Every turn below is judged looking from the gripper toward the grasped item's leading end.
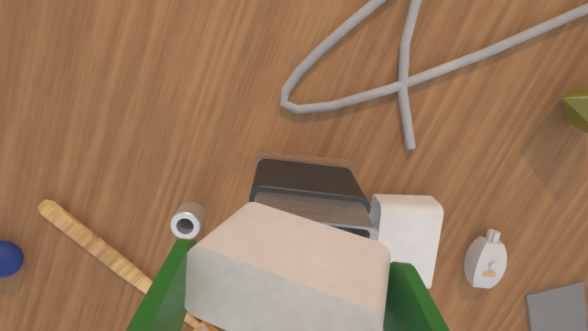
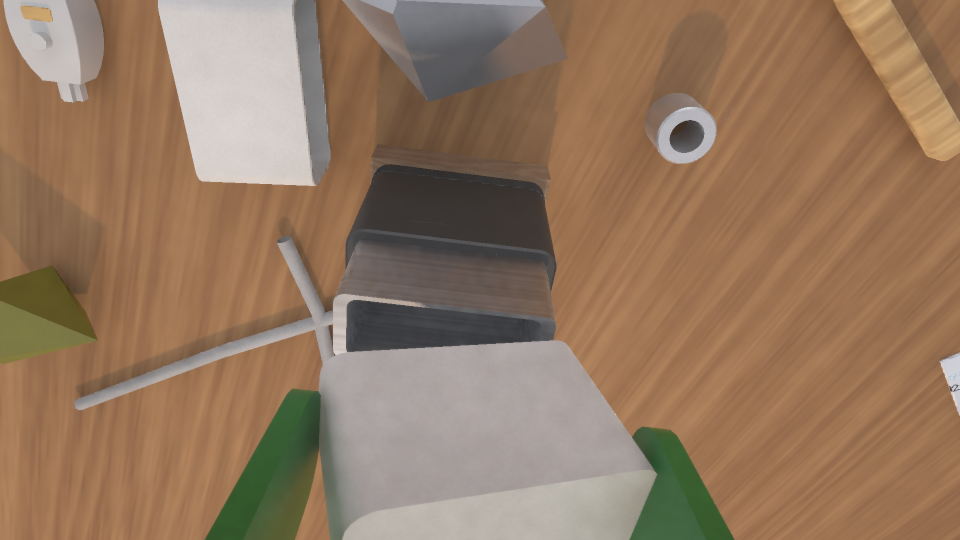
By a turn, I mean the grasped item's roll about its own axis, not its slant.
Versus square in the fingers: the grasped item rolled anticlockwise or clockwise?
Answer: clockwise

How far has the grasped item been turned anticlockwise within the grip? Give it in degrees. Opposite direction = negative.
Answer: -3
